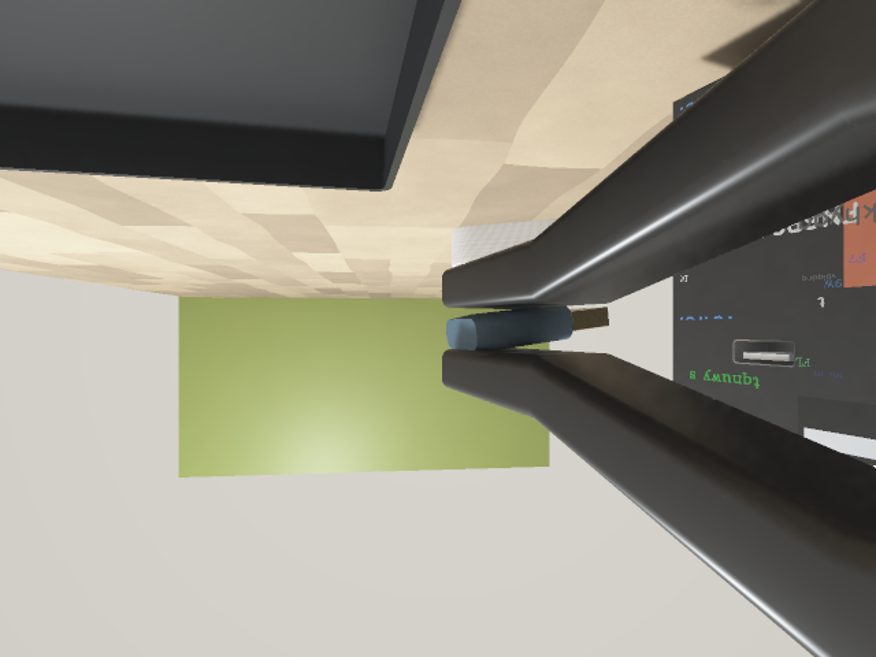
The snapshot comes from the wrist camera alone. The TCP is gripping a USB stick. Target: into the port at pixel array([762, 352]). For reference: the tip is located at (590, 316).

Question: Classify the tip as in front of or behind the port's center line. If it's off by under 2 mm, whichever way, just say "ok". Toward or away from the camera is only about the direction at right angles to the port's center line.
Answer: behind
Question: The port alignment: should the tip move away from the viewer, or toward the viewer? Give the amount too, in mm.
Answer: toward, 24.5 mm
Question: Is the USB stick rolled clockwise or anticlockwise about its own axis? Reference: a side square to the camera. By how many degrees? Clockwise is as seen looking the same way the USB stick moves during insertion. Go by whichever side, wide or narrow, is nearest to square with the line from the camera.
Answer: clockwise, 4°
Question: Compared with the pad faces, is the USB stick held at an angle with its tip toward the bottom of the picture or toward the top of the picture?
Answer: up
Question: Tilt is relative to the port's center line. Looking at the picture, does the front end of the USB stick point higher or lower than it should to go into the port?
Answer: higher
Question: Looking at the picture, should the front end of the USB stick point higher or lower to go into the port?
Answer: lower
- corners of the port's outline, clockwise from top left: (734, 340), (793, 342), (793, 365), (734, 362)
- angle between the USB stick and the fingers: 94°
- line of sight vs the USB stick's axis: 48°
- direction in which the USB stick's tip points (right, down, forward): [0.91, -0.11, 0.41]
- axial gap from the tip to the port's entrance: 25.5 mm
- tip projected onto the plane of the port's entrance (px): (666, 317)
